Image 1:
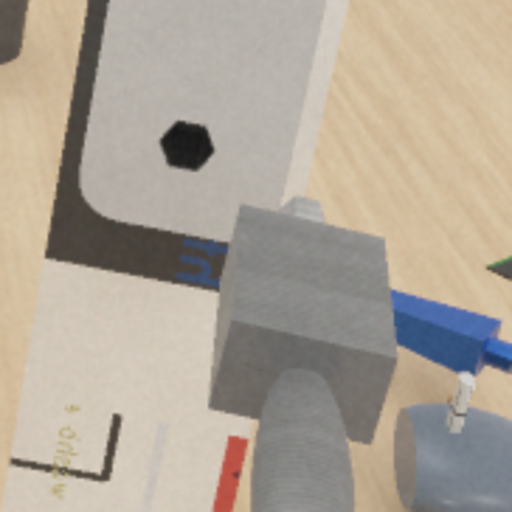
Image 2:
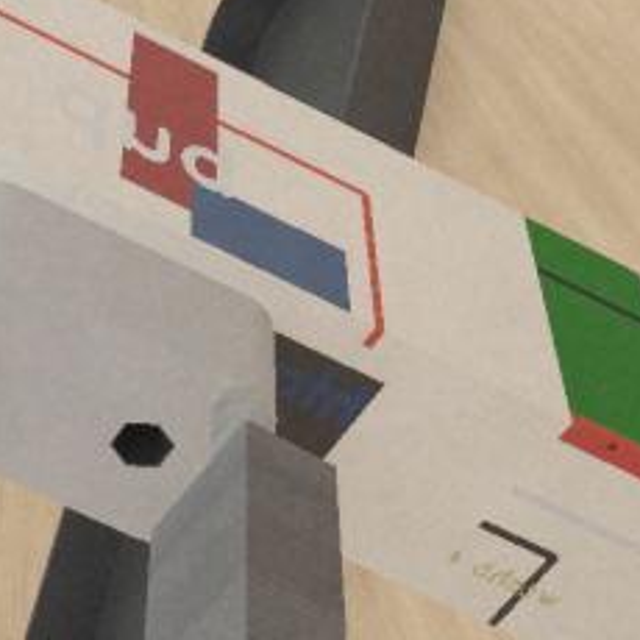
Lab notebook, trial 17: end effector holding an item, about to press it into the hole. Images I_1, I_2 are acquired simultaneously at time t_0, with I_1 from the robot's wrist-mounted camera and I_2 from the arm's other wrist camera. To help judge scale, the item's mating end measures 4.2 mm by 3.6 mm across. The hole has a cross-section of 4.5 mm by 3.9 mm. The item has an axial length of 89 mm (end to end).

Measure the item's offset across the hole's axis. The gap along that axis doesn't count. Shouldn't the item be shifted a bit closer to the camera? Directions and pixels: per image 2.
No
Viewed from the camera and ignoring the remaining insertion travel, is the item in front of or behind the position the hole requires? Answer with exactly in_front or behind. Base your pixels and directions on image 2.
in_front
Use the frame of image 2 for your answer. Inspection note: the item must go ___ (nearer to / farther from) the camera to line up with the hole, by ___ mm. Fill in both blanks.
Farther from, 7.8 mm
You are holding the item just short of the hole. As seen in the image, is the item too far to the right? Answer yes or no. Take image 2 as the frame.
Yes
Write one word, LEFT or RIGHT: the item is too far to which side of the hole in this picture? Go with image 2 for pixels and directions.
RIGHT
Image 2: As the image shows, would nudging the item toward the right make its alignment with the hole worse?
Yes
